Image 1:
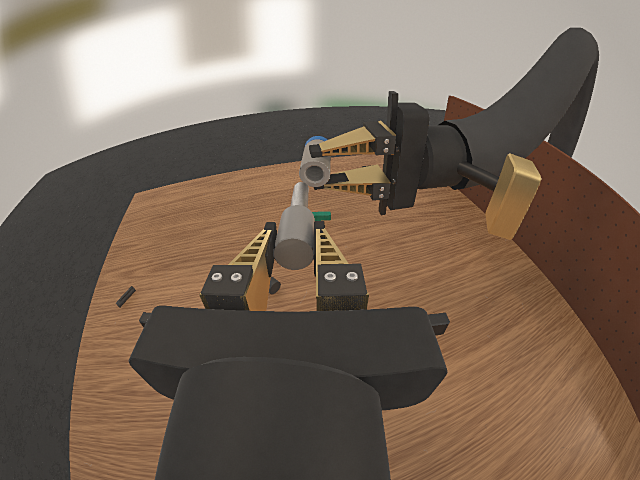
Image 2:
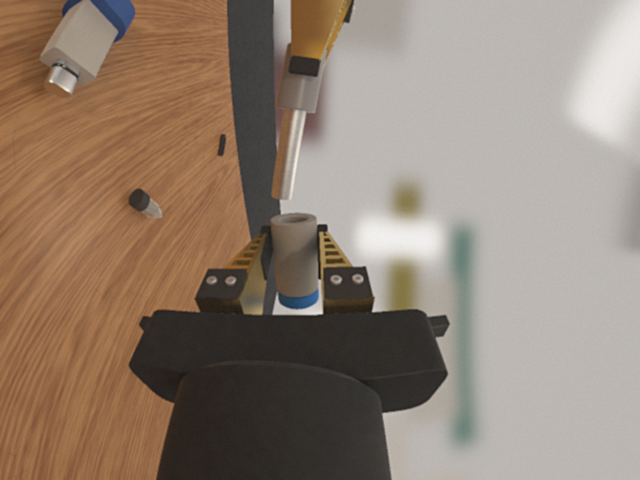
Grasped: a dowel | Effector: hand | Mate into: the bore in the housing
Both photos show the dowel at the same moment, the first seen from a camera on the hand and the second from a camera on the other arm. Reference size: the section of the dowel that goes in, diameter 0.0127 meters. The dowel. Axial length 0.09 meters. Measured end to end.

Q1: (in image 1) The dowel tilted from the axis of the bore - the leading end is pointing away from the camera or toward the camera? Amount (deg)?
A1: Away, 12°
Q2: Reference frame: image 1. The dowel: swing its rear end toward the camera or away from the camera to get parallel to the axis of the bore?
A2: Away
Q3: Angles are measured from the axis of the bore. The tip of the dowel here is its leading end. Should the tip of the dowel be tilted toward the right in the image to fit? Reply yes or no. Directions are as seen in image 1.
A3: yes
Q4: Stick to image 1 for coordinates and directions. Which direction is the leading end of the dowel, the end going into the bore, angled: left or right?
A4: left
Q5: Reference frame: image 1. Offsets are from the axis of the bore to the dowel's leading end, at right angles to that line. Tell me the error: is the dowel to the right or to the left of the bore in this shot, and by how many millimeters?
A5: To the left, 8.9 millimeters
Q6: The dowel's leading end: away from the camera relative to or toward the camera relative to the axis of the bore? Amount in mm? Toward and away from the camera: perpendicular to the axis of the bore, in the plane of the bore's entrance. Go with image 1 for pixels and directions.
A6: Away, 9.6 mm
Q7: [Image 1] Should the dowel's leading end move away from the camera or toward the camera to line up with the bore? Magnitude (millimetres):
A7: Toward, 9.6 mm
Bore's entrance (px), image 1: (314, 174)
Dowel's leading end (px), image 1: (301, 189)
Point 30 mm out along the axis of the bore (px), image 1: (311, 195)
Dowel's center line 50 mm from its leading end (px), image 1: (297, 218)
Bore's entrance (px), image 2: (293, 218)
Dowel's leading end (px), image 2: (281, 196)
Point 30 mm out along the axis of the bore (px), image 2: (291, 165)
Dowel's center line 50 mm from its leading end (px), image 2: (294, 112)
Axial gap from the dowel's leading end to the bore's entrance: 10.7 mm
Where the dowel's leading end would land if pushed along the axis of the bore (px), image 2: (282, 213)
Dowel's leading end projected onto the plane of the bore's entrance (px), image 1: (302, 182)
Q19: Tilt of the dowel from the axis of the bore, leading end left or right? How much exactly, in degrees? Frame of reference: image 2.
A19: Left, 11°
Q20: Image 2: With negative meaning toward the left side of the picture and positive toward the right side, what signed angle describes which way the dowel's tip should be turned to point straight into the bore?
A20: +11°
